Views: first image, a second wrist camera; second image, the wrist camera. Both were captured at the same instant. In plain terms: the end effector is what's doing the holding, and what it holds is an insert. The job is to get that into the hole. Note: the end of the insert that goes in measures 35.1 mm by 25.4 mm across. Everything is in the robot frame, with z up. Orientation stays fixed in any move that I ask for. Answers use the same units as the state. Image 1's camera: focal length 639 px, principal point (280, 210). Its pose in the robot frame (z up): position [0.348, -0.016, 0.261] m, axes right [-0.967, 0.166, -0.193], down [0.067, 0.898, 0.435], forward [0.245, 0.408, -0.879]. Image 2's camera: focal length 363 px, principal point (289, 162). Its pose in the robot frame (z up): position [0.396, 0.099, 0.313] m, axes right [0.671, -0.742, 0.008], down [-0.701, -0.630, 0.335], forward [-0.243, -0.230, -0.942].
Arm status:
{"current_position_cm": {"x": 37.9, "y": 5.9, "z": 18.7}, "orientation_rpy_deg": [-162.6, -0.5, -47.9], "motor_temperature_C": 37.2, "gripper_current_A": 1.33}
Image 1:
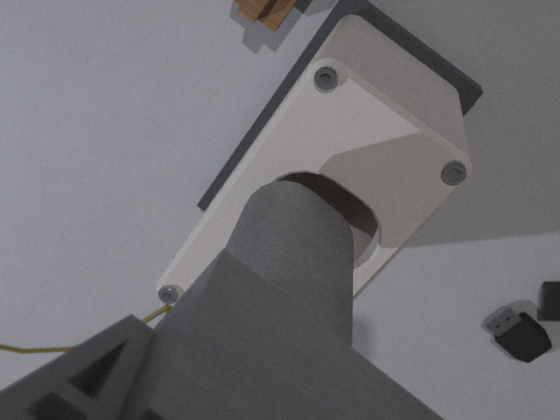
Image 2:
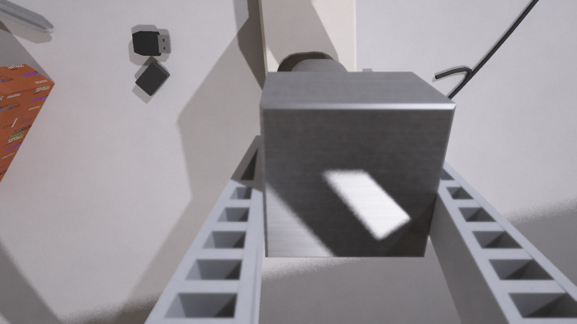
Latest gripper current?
1.33 A

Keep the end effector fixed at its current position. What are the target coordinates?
{"x": 37.9, "y": 5.9, "z": 18.7}

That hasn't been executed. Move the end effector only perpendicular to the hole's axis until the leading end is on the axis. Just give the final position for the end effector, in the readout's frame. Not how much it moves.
{"x": 37.5, "y": 6.4, "z": 18.7}
